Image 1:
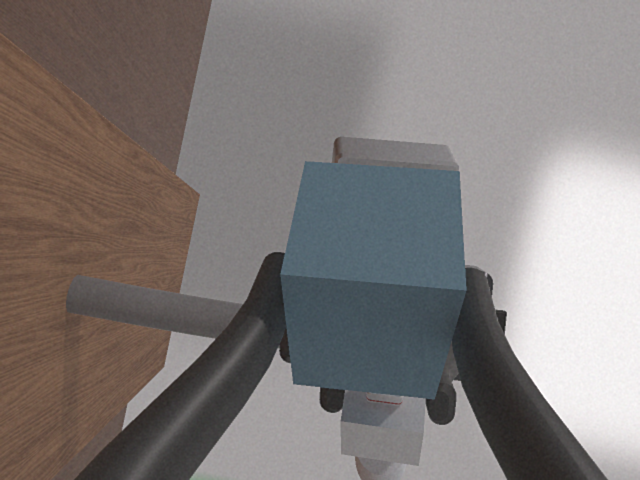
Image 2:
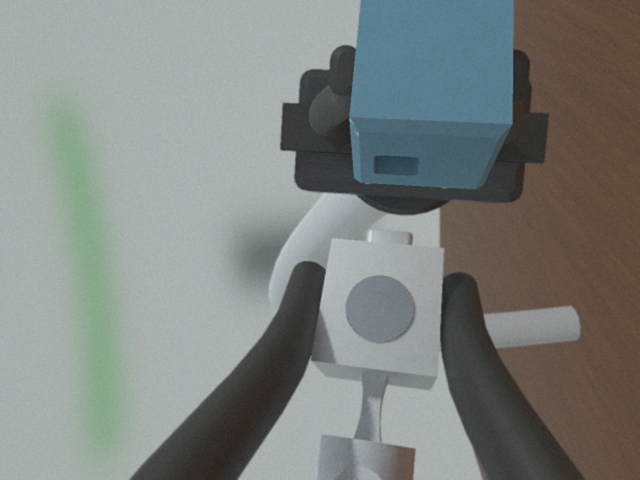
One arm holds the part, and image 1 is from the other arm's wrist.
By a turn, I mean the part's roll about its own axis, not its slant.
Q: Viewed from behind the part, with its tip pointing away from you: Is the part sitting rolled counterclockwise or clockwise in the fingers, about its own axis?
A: Counterclockwise
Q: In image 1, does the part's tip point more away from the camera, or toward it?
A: Toward
